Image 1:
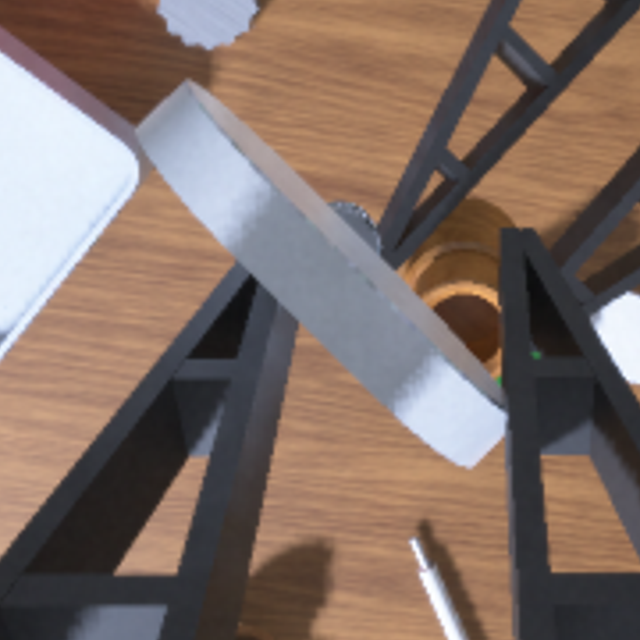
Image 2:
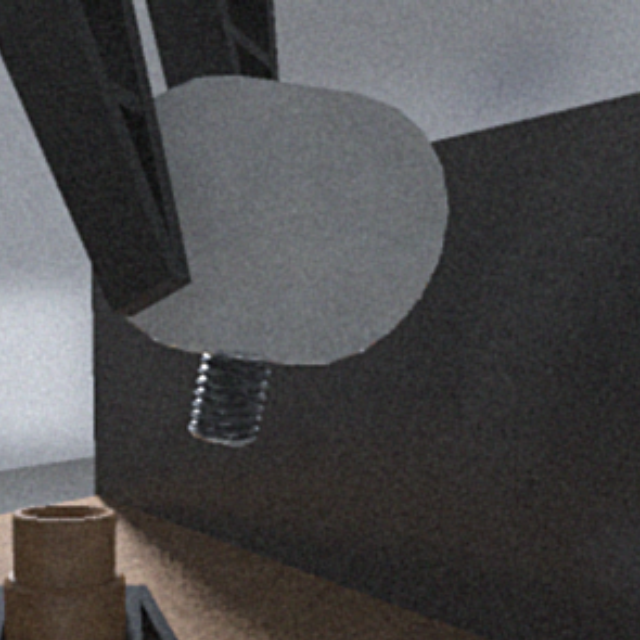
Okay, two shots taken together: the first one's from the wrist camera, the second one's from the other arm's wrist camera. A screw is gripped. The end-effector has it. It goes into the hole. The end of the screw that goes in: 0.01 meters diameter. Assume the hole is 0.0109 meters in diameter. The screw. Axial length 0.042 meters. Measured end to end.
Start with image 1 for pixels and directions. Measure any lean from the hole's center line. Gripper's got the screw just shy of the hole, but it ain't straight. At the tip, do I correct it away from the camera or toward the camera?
Toward
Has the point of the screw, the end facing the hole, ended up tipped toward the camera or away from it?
Away from it
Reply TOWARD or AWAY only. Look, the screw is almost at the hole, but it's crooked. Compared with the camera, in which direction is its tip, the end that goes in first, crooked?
AWAY
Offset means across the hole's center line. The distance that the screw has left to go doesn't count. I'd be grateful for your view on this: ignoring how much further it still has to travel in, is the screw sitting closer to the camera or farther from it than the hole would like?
closer
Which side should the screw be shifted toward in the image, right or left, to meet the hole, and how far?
Right, 18 mm
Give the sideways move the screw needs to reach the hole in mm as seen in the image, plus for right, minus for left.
+18 mm
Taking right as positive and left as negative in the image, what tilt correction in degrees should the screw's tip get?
3.7°
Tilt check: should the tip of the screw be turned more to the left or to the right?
right
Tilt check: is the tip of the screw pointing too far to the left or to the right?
left
